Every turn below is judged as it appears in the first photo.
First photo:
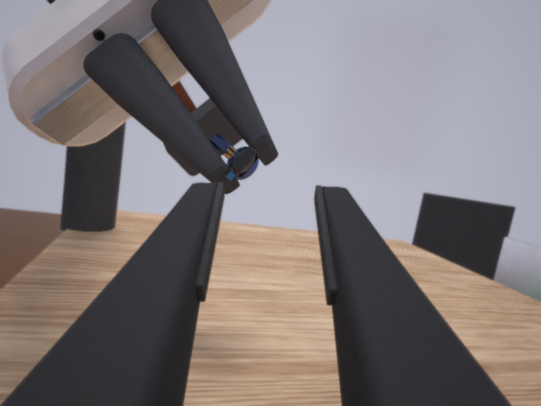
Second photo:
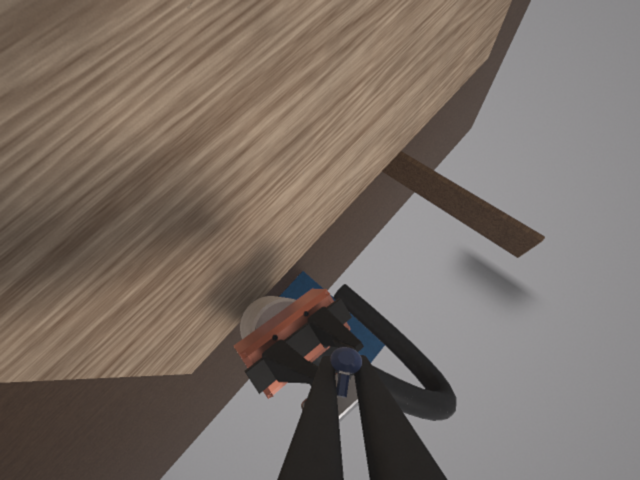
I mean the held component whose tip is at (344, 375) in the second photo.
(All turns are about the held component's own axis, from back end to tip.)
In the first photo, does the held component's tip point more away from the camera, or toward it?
Toward
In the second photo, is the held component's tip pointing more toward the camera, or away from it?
Away
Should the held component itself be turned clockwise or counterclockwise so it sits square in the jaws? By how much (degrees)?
12 degrees clockwise
